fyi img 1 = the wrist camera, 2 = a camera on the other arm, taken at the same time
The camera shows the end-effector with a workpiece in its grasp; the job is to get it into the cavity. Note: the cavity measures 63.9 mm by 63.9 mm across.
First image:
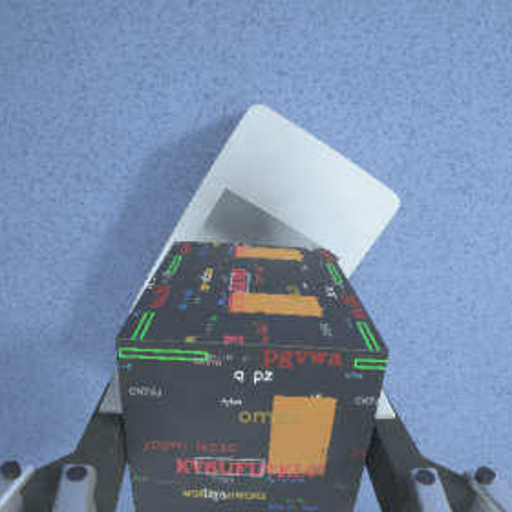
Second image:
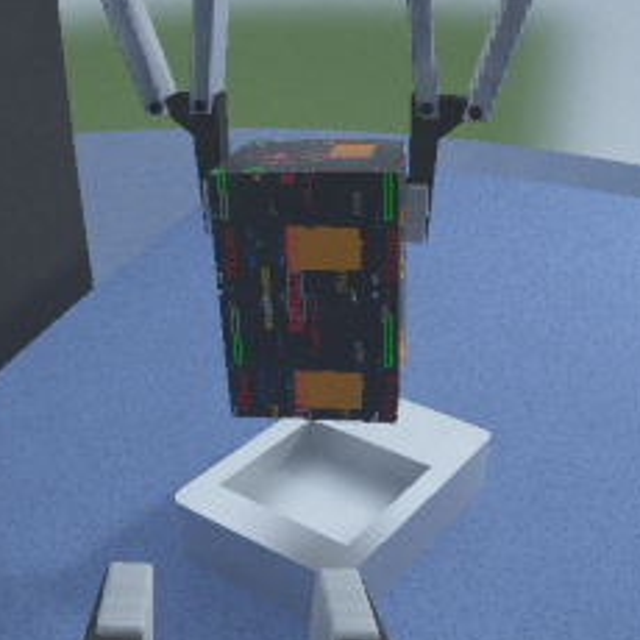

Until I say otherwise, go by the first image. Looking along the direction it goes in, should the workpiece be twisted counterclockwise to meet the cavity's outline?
No.
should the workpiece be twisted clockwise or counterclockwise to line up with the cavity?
clockwise
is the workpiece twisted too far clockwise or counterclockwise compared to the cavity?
counterclockwise
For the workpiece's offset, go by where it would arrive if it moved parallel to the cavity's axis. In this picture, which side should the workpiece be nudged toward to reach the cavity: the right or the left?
It should be nudged toward the right.
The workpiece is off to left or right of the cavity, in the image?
Left
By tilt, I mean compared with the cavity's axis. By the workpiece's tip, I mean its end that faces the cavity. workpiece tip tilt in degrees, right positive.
2
